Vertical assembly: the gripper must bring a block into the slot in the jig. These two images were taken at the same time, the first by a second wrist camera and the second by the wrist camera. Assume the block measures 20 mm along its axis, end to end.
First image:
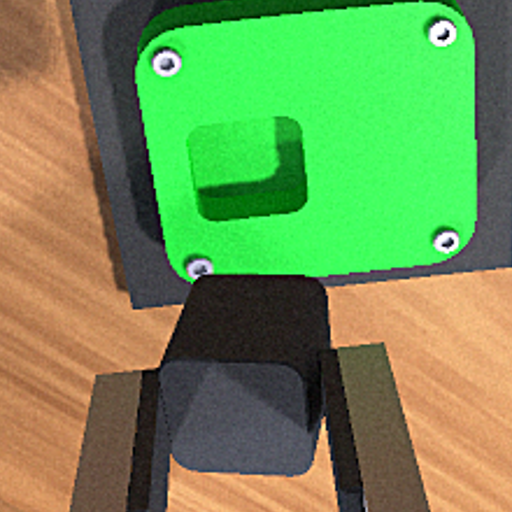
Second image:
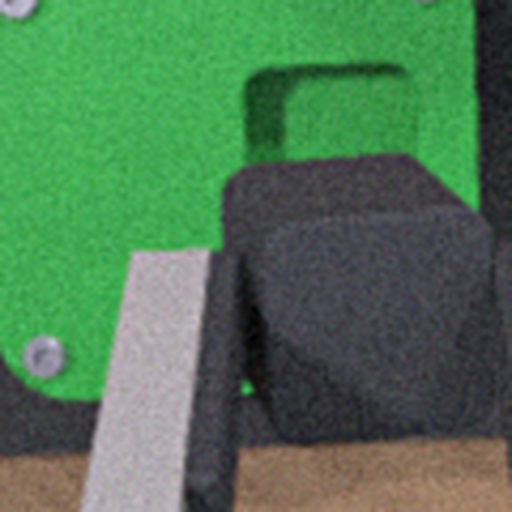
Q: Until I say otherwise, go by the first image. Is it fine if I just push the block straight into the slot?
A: Not yet. Swing the block's back end 13° right and 4° away from the camera, pivoting on its leading end. Shift the block 1.9 mm away from the camera. Then push it straight in.
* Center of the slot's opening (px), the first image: (248, 170)
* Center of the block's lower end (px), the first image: (263, 329)
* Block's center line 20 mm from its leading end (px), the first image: (235, 419)
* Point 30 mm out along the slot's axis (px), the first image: (258, 271)
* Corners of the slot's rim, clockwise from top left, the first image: (183, 127), (300, 113), (310, 211), (199, 224)
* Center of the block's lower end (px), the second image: (327, 259)
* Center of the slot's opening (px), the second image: (331, 150)
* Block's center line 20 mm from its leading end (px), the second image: (381, 328)
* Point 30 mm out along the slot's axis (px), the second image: (328, 202)
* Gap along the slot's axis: 46.8 mm
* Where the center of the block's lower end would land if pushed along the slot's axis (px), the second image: (331, 166)
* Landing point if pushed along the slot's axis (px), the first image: (247, 160)
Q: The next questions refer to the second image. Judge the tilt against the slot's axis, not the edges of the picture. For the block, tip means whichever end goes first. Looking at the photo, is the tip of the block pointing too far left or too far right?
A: It's pointing too far left.
